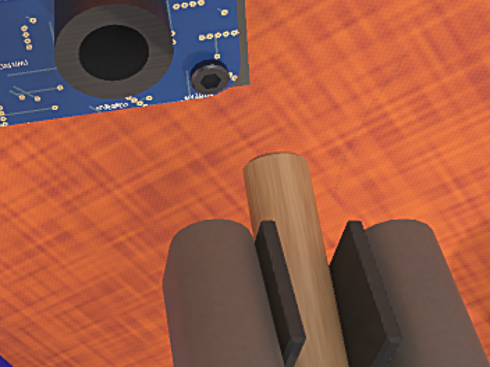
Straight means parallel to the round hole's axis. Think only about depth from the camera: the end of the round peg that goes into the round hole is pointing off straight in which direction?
Toward the camera

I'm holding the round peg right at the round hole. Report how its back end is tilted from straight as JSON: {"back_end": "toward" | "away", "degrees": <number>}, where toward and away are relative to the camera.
{"back_end": "away", "degrees": 21}

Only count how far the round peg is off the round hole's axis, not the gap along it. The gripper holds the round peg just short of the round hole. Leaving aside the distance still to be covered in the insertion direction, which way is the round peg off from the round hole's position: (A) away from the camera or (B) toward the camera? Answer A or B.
A

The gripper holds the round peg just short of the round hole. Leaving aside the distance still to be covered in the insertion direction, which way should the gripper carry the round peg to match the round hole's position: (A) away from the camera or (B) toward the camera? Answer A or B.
B

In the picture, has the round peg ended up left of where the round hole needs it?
No

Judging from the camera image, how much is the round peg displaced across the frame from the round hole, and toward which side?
20.3 mm toward the right
